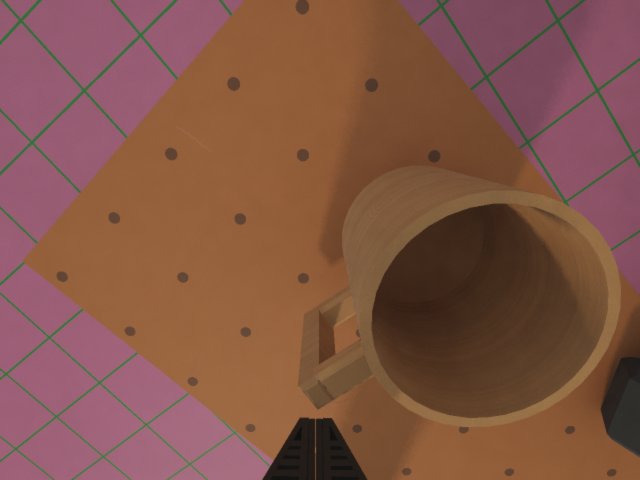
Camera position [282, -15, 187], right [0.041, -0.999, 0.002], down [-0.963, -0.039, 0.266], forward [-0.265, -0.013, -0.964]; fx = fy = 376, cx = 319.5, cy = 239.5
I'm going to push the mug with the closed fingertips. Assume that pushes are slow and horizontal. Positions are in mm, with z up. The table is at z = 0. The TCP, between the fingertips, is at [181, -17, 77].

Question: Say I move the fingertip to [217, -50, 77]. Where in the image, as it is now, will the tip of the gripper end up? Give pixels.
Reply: [419, 345]

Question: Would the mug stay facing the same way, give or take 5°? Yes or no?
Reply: Yes
